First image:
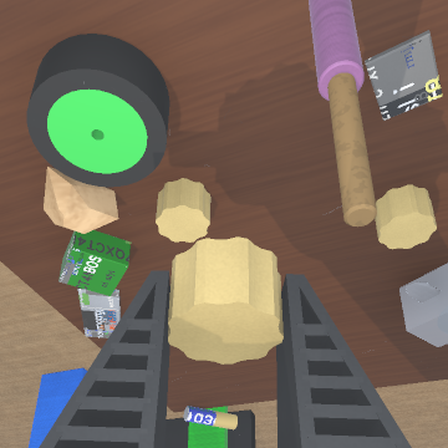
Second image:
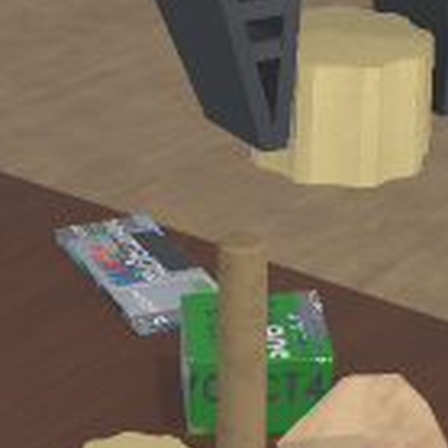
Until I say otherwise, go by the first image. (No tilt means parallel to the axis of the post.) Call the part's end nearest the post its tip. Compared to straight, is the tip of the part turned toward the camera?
No

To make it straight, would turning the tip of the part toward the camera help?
Yes

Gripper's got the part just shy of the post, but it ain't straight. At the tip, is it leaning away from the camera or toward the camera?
Away

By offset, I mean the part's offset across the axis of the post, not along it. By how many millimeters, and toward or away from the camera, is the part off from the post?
13.3 mm away from the camera.

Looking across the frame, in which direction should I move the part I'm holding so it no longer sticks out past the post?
To the right.

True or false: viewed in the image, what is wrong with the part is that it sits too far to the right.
False

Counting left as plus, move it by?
-29.3 mm
